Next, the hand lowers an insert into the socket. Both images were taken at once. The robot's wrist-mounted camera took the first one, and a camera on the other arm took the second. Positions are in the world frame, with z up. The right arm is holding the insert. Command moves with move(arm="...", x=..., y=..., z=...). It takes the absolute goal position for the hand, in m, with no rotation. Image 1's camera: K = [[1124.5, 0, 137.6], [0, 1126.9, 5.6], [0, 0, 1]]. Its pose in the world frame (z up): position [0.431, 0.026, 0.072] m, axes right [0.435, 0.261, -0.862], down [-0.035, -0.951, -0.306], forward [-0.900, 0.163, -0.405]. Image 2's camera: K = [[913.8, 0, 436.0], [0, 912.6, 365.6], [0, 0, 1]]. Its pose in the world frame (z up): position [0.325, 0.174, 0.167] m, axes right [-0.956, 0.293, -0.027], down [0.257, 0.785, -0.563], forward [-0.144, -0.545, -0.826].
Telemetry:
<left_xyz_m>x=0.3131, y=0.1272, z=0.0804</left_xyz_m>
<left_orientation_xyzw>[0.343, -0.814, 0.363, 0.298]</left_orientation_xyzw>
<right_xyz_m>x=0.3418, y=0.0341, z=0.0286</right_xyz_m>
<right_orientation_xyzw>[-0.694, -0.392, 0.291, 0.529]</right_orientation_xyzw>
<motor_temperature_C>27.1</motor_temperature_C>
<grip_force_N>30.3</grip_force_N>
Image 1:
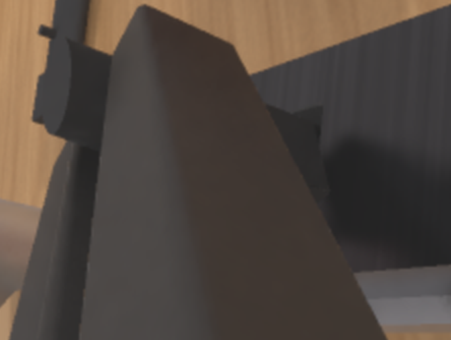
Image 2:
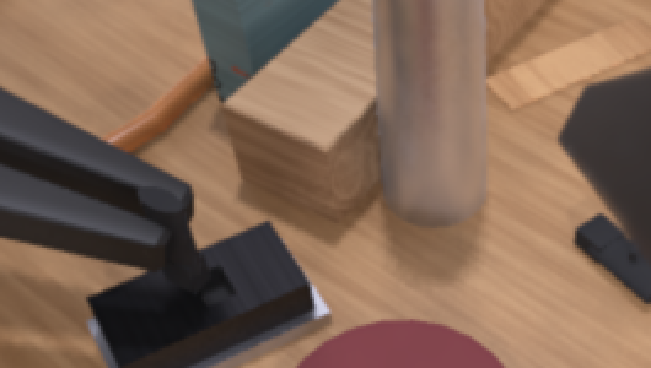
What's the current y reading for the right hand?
0.0341 m
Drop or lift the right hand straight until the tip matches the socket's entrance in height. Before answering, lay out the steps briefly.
Now at x=0.3418, y=0.0341, z=0.0286
Move by x=0.0000, y=0.0000, z=-0.0020
x: 0.3418 + 0.0000 = 0.3418
y: 0.0341 + 0.0000 = 0.0341
z: 0.0286 - 0.0020 = 0.0266
Answer: move(arm="right", x=0.3418, y=0.0341, z=0.0266)
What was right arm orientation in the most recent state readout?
[-0.694, -0.392, 0.291, 0.529]
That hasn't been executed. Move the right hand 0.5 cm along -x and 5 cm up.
move(arm="right", x=0.3368, y=0.0341, z=0.0786)
